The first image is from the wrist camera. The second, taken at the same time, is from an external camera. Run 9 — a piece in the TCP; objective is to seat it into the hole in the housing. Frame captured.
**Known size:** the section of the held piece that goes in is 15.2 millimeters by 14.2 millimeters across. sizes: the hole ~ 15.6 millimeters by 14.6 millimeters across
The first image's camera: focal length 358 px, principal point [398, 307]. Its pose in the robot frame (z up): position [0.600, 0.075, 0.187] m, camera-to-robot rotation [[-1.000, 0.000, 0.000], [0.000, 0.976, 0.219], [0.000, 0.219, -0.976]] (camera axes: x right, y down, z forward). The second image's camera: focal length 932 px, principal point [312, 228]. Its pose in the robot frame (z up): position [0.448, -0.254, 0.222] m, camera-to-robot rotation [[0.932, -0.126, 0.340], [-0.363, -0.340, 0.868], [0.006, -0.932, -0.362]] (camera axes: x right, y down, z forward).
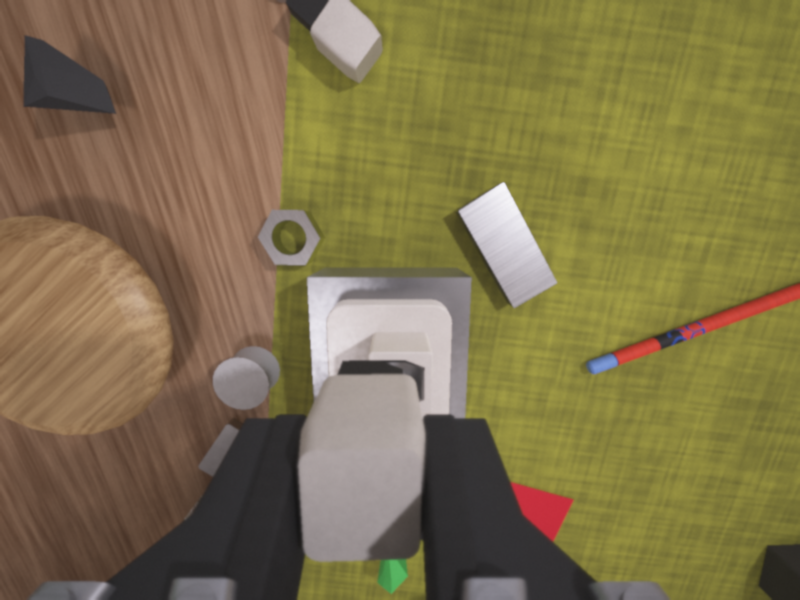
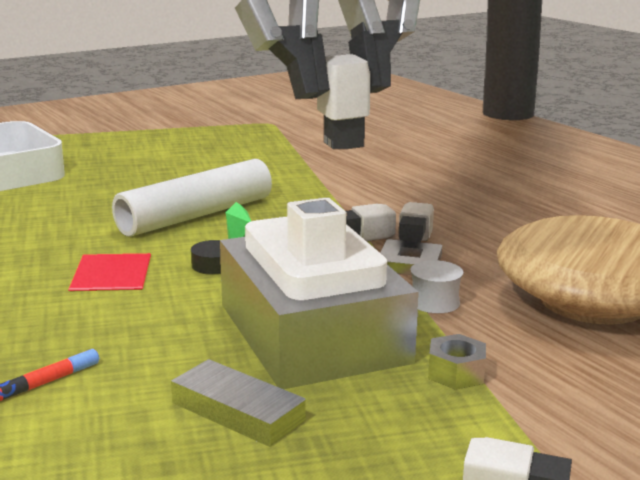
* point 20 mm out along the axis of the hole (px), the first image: [401, 413]
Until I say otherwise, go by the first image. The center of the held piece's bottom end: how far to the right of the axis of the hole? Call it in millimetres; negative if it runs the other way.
-7.7
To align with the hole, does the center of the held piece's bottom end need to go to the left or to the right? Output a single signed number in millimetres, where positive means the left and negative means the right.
-7.7
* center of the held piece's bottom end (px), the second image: [343, 144]
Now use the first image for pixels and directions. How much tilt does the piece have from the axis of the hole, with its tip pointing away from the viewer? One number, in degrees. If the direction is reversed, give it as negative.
1.2
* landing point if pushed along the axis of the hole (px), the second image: [341, 215]
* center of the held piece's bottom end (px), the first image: [373, 389]
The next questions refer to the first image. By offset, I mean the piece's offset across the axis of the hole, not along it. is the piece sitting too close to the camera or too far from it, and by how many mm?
too close to the camera, 13.5 mm
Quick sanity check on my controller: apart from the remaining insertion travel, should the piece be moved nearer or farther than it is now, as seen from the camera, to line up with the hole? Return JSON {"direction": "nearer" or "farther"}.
{"direction": "farther"}
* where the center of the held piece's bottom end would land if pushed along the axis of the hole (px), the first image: [380, 344]
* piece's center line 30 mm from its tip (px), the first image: [364, 470]
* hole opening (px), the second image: [316, 207]
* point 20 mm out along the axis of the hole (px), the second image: [316, 166]
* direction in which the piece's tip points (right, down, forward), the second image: [0.01, 0.92, 0.39]
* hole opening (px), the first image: [400, 383]
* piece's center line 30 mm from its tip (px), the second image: [343, 77]
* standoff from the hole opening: 33.6 mm
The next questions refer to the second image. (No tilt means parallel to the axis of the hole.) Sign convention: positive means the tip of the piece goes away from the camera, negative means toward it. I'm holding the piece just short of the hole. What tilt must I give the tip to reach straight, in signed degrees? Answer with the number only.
-1.6
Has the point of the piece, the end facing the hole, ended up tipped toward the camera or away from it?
Away from it
